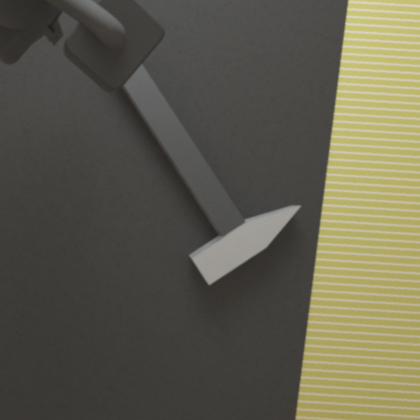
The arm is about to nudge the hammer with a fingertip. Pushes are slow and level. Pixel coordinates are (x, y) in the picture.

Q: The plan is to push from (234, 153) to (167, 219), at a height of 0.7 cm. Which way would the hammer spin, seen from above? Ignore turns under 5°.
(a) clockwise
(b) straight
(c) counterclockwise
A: c
